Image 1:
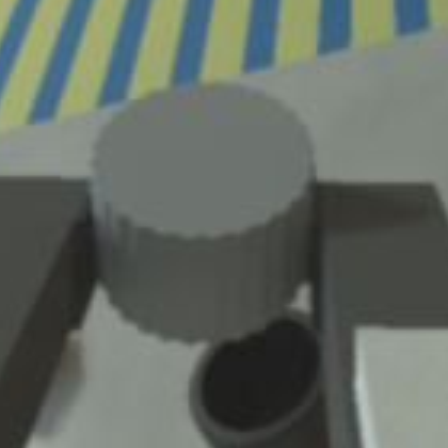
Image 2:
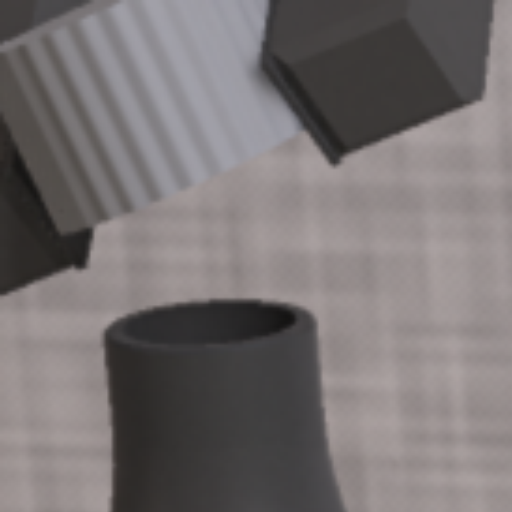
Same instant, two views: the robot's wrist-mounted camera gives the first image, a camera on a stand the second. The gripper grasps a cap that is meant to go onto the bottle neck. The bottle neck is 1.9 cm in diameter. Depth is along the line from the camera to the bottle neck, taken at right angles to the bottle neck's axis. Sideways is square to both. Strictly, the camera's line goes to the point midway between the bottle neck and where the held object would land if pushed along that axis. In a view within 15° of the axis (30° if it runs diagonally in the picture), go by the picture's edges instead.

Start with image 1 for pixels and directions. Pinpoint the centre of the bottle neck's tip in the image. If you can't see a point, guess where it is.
(259, 371)
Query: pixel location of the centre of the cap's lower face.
(204, 256)
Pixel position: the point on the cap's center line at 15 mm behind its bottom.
(203, 162)
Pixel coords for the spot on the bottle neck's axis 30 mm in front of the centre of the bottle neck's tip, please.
(162, 200)
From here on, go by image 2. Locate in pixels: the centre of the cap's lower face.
(191, 174)
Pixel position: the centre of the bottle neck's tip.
(209, 323)
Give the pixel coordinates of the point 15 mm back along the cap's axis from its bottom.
(116, 15)
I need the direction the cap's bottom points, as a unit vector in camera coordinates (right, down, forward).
[0.39, 0.88, 0.27]
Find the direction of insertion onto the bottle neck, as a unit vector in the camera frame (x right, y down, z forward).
[0.02, 0.94, 0.34]
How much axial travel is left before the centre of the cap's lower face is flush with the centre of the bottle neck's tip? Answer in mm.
15 mm
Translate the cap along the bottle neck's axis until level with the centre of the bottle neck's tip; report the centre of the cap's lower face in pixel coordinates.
(206, 339)
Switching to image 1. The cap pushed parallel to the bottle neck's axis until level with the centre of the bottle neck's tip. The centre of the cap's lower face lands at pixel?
(248, 335)
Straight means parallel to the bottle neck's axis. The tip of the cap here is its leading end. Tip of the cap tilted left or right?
Left
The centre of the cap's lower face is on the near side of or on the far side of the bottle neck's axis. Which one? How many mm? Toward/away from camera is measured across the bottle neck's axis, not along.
Far side, 6 mm
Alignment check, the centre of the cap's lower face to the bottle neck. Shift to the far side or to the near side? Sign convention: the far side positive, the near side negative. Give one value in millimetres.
-6
